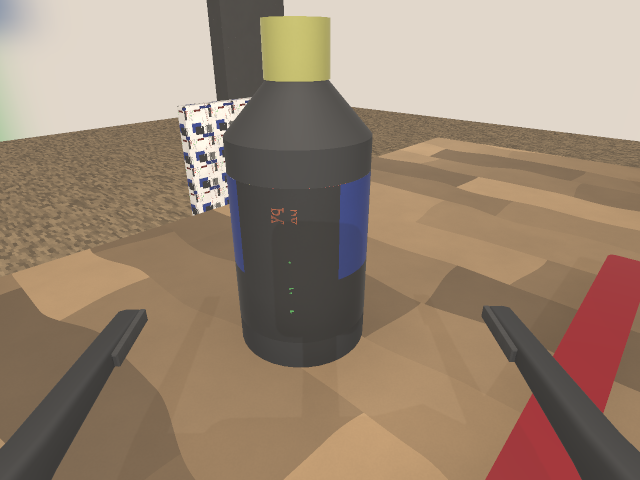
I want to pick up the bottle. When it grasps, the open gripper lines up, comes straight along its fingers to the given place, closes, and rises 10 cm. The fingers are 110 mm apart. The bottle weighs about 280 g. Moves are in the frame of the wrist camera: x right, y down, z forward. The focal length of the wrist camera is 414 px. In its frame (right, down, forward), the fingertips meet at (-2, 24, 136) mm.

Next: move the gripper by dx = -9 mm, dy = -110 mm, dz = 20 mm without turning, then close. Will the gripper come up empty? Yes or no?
Yes

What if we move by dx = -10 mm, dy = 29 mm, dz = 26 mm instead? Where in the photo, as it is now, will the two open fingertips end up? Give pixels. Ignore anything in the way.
(148, 375) and (430, 372)

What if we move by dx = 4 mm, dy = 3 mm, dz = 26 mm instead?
(186, 309) and (466, 306)

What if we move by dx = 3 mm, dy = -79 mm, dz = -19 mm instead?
(129, 45) and (518, 44)
